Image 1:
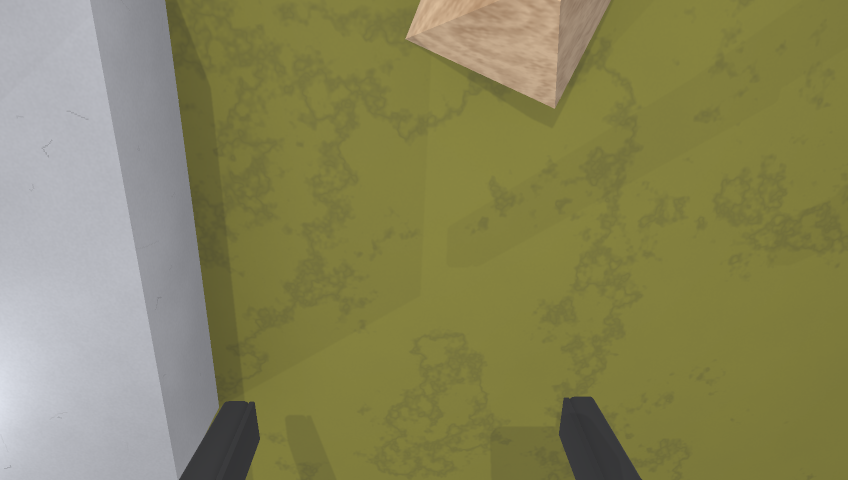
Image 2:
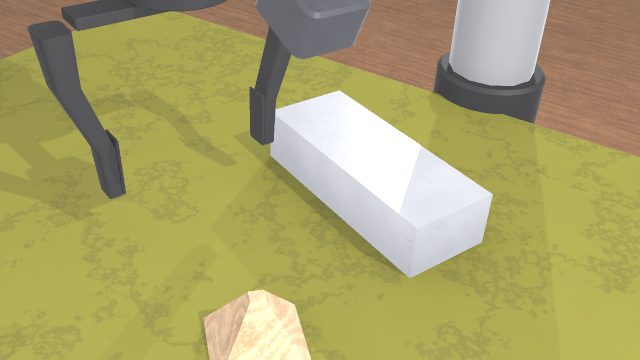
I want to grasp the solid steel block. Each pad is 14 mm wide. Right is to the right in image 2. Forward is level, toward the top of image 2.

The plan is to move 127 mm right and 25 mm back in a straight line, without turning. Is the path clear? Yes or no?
No
